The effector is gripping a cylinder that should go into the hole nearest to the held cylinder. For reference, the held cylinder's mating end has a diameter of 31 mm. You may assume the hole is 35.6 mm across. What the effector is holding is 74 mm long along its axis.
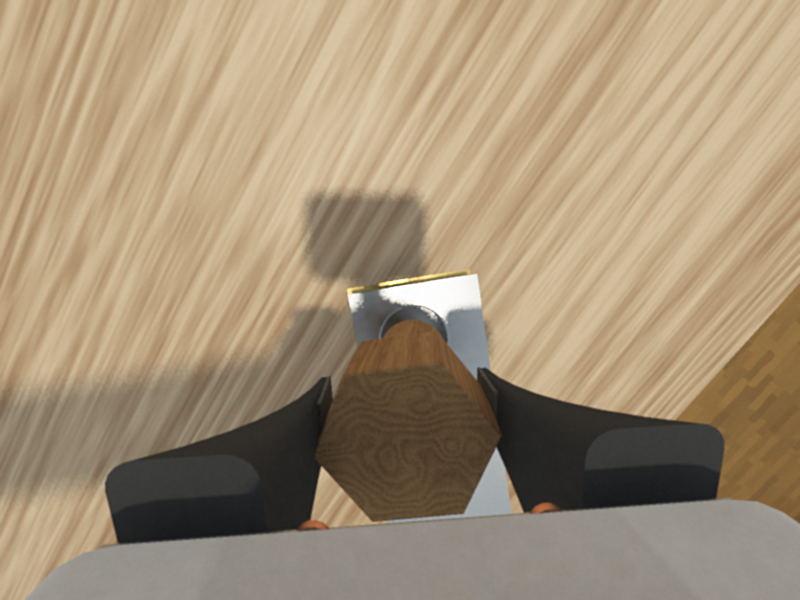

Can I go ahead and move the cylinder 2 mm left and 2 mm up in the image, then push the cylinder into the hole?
Not yet. That move goes the wrong way. Tilt the cylinder's rear end 6 degrees right and 7 degrees up in the image, pivoting on its leading end. Move the cylinder 2 mm right and 2 mm up in the image. Then guide it straight in.
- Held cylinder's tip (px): (412, 351)
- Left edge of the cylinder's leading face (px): (380, 351)
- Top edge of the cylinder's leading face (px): (412, 319)
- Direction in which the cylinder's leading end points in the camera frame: [0.07, -0.18, 0.98]

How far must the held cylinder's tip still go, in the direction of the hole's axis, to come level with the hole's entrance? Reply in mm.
Can't tell exactly from nearly end-on: probably 8 to 28 mm. A side view would help.
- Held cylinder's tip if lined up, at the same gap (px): (417, 347)
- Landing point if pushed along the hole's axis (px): (410, 344)
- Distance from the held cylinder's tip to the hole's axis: 3 mm
